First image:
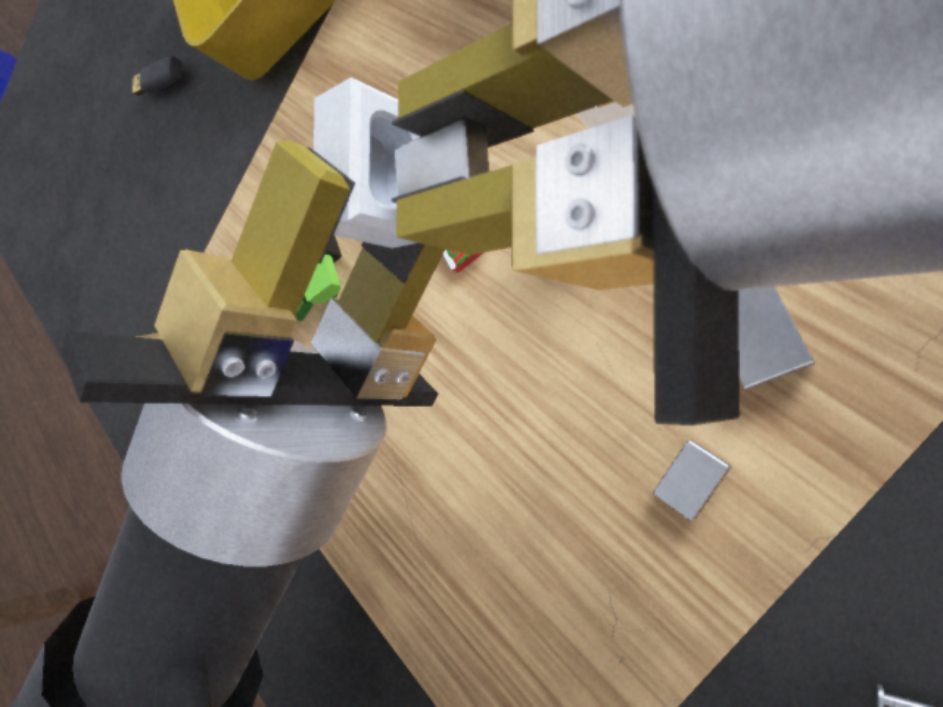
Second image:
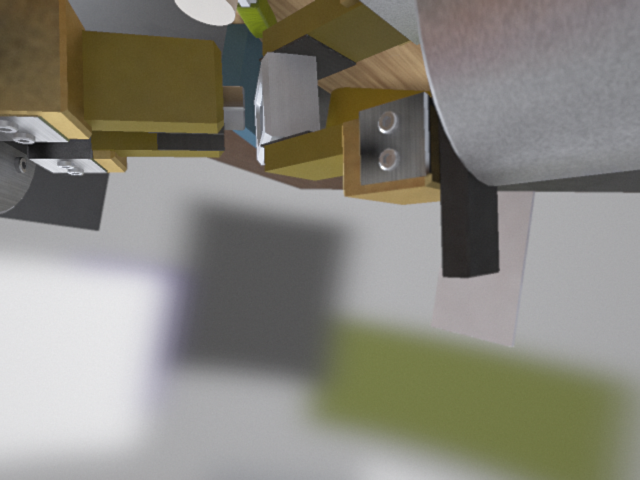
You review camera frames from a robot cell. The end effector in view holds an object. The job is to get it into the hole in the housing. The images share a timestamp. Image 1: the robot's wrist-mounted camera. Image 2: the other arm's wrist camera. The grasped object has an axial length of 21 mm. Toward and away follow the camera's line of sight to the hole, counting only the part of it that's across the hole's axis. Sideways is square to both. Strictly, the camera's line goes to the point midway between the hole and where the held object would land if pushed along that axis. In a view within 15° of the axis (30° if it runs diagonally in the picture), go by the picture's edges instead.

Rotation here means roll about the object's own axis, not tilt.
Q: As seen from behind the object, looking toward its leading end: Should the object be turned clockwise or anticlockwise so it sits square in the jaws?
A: Clockwise
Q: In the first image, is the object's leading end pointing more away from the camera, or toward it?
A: Away
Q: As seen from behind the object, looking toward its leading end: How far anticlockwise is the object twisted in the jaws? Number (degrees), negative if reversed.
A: 4
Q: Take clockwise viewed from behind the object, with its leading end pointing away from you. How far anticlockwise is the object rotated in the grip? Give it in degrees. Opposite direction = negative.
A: 4
